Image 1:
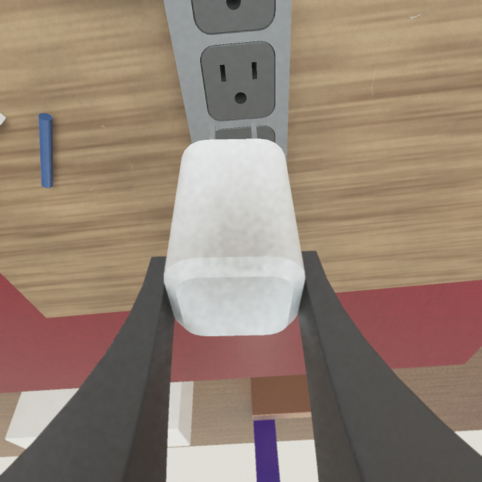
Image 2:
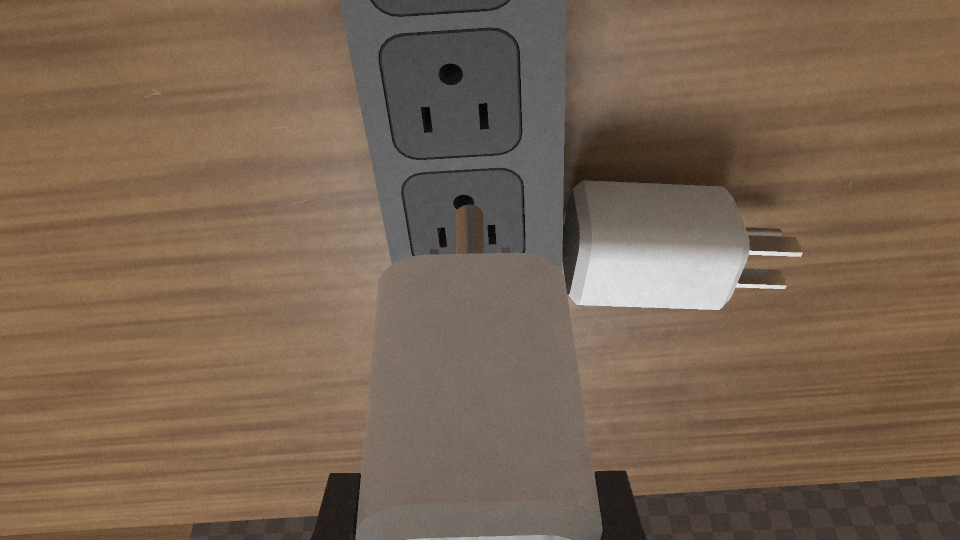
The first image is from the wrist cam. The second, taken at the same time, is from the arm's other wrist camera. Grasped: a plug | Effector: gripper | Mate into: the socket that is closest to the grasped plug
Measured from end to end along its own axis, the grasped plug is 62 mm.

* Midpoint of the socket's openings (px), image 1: [239, 84]
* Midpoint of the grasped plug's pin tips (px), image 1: [233, 145]
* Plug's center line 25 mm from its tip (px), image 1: [234, 195]
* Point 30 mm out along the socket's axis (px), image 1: [242, 123]
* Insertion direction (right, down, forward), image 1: [-0.03, -0.75, 0.66]
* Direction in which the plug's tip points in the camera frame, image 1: [-0.02, -0.75, 0.66]
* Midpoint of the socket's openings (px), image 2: [453, 98]
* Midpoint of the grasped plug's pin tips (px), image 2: [469, 238]
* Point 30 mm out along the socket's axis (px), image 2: [451, 184]
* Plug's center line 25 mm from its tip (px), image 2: [473, 347]
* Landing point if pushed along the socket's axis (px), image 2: [468, 100]
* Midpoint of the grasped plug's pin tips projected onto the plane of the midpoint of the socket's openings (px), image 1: [231, 83]
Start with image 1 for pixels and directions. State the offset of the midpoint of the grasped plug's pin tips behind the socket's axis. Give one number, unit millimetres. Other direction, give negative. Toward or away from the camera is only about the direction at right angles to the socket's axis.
-0.8
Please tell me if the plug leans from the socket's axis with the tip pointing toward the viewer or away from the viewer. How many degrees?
0°
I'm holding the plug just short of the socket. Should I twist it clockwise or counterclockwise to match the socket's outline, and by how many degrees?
Counterclockwise, 3 degrees.
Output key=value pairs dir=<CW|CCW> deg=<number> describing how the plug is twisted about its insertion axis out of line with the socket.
dir=CW deg=3
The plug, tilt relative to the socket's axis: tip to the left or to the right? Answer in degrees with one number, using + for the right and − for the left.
1
